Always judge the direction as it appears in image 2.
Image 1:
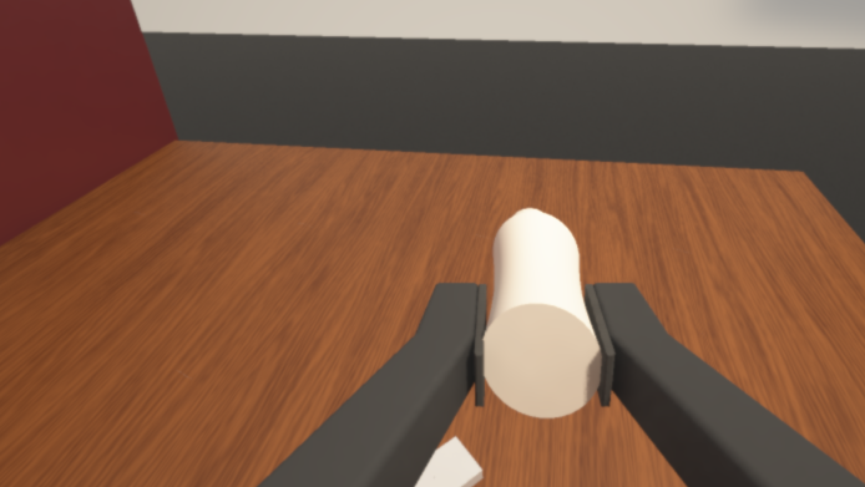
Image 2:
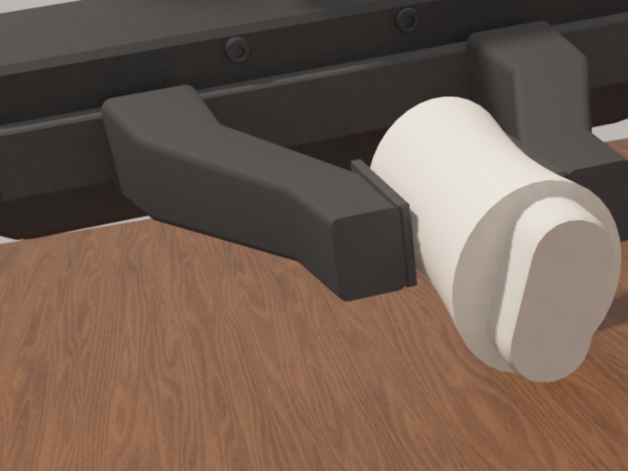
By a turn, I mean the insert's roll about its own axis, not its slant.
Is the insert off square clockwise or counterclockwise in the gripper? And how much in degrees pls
18 degrees clockwise
